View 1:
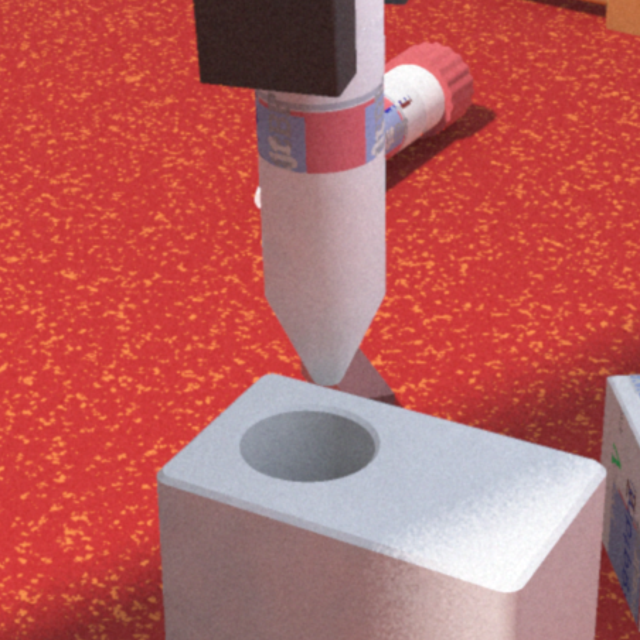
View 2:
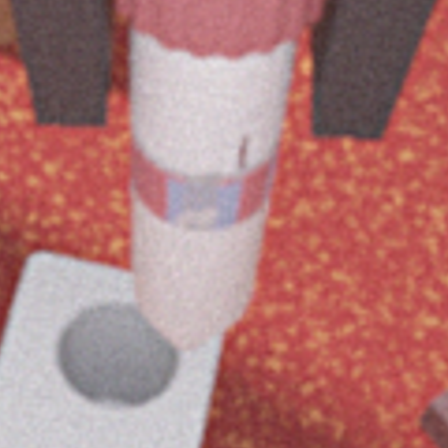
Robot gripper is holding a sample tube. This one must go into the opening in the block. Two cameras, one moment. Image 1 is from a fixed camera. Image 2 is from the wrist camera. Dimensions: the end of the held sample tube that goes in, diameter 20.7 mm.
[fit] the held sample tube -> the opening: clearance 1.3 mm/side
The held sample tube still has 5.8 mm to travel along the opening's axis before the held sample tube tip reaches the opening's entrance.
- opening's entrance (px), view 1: (306, 441)
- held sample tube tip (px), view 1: (327, 377)
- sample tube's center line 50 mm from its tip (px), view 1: (320, 127)
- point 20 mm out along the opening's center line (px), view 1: (305, 341)
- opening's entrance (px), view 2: (118, 351)
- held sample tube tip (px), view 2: (187, 339)
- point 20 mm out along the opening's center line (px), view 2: (125, 292)
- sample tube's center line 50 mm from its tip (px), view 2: (203, 158)
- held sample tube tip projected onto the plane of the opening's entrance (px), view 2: (184, 355)
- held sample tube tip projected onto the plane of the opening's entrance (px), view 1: (327, 405)
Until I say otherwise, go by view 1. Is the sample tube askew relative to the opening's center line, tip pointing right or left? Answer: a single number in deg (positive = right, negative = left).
1
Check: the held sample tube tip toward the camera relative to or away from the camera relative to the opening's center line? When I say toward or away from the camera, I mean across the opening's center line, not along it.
away
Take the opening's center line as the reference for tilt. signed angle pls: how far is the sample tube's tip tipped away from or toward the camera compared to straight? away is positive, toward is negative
+4°
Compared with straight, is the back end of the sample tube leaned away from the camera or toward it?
Toward the camera
